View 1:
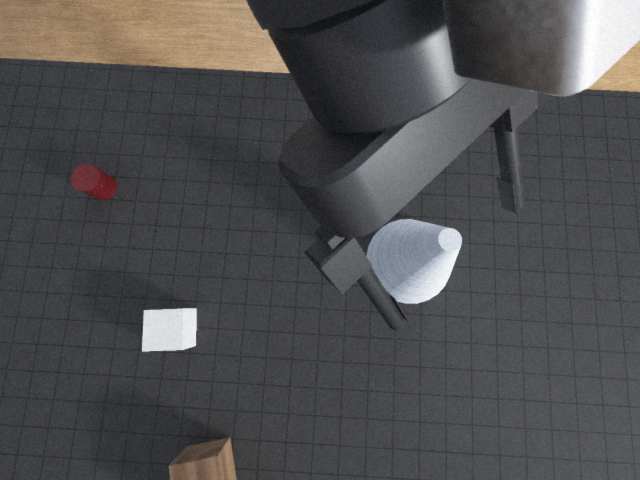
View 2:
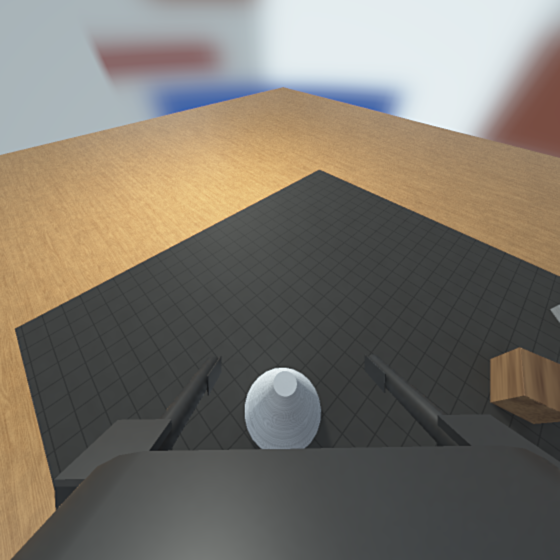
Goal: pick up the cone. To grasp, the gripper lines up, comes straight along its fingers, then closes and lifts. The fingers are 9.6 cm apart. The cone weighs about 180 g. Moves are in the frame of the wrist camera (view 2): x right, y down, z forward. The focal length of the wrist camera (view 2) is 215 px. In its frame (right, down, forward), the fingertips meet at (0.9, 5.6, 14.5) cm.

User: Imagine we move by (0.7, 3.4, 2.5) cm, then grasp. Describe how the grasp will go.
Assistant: It's held firmly, and lifts cleanly.

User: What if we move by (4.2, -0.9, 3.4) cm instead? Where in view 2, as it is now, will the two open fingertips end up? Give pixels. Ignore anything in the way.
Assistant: (283, 336) and (398, 335)

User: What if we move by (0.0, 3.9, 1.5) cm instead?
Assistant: (227, 409) and (356, 407)

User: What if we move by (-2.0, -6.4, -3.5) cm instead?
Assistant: (163, 264) and (351, 262)

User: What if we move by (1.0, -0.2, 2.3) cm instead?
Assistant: (241, 349) and (365, 348)

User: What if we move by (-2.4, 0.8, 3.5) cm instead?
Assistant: (204, 357) and (318, 356)

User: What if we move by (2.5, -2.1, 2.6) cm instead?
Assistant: (262, 325) and (383, 323)
